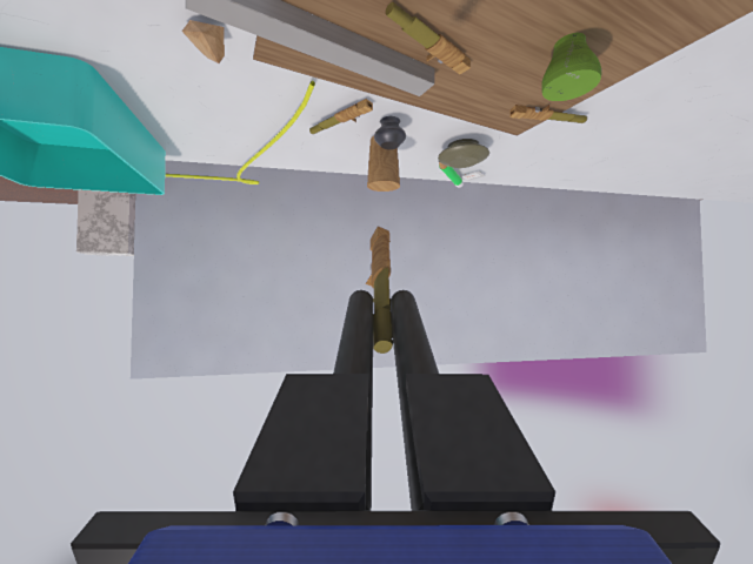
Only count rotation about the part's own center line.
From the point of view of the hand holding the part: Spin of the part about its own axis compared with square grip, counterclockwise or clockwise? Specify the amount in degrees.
clockwise, 26 degrees
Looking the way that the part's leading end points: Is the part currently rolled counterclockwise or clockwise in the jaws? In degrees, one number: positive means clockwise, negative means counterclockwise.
+26
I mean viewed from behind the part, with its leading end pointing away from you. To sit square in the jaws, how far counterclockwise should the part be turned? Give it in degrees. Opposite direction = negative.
+26
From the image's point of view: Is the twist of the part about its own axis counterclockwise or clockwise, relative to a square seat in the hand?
clockwise
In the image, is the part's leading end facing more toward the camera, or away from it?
away
